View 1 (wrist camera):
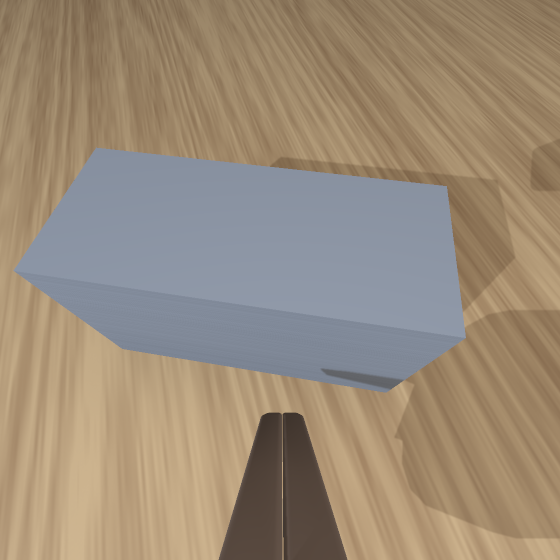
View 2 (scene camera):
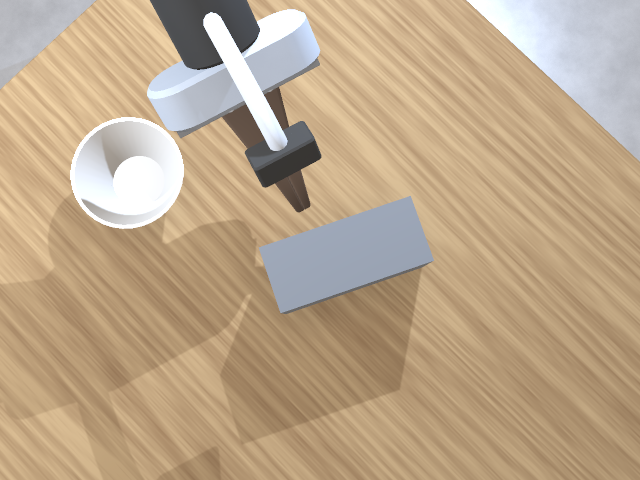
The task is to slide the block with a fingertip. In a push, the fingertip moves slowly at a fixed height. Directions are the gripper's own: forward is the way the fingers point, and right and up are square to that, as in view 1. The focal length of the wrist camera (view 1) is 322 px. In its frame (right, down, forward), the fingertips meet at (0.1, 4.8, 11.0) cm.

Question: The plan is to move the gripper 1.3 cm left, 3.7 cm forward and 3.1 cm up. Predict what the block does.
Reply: It slides along with almost no turn.

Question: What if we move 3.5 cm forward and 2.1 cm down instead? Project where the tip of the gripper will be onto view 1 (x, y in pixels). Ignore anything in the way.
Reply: (282, 398)
